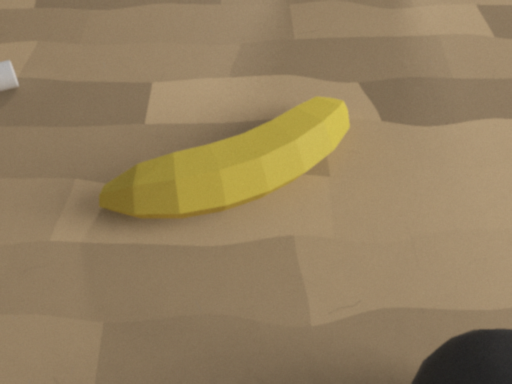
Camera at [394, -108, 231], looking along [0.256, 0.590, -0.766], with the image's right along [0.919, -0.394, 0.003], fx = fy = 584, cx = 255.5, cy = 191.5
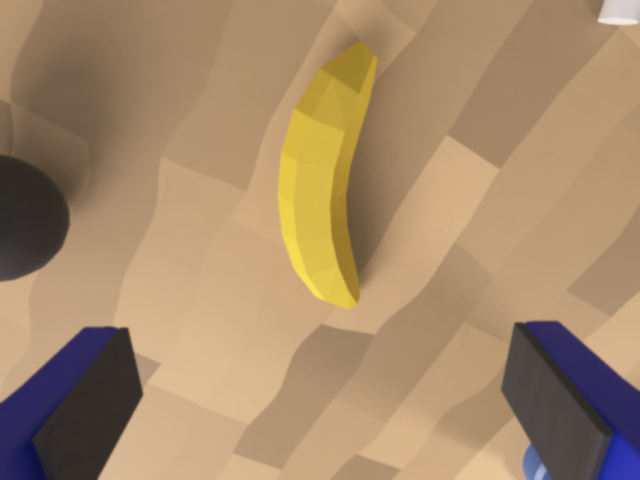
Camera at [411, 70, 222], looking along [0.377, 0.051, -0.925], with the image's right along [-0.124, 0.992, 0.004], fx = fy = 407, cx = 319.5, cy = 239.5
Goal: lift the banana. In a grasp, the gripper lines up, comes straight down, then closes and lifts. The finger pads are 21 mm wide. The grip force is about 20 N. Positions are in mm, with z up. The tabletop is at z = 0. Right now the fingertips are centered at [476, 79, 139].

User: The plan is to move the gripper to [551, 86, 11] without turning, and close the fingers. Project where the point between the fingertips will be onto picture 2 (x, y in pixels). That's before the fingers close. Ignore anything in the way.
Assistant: [316, 322]

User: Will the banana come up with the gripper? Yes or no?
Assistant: No
